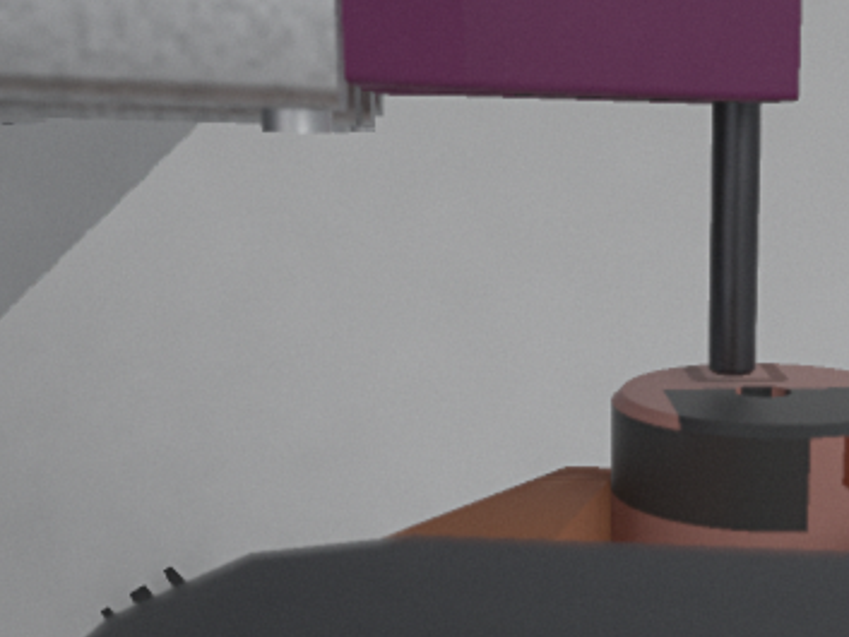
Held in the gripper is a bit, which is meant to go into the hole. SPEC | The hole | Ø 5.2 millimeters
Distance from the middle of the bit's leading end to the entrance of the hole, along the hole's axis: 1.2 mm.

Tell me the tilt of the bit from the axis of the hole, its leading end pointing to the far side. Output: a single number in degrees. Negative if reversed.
-2
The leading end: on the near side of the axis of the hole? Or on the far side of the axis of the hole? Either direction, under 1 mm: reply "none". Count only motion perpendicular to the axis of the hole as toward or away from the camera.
Far side
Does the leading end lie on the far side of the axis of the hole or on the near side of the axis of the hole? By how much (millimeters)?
2 mm to the far side
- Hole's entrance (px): (763, 391)
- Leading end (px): (731, 372)
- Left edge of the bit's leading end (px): (712, 372)
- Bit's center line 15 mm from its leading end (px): (735, 205)
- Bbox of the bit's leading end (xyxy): [712, 369, 750, 375]
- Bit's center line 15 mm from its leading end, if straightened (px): (735, 205)
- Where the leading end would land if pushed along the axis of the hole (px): (731, 386)
